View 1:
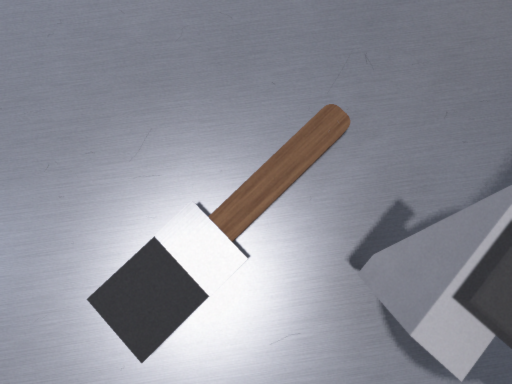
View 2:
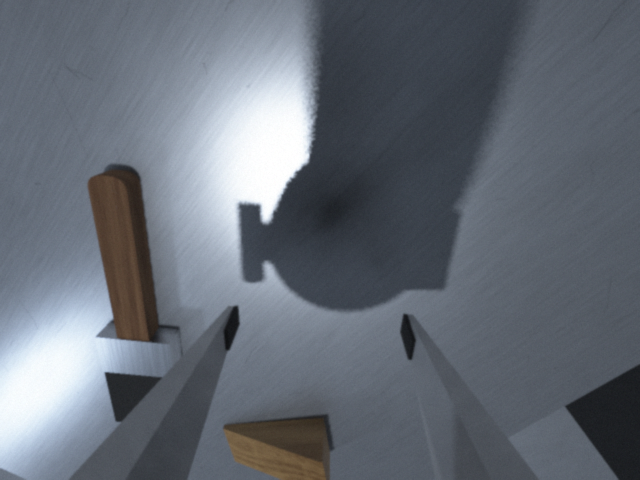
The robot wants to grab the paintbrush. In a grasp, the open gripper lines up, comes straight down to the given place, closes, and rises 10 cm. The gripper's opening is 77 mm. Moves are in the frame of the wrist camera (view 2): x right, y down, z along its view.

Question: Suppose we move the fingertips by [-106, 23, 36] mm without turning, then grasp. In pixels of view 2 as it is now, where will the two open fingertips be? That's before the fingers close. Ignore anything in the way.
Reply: [73, 340] and [204, 347]

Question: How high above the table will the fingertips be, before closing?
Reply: 8 mm

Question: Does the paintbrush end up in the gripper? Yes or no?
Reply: Yes
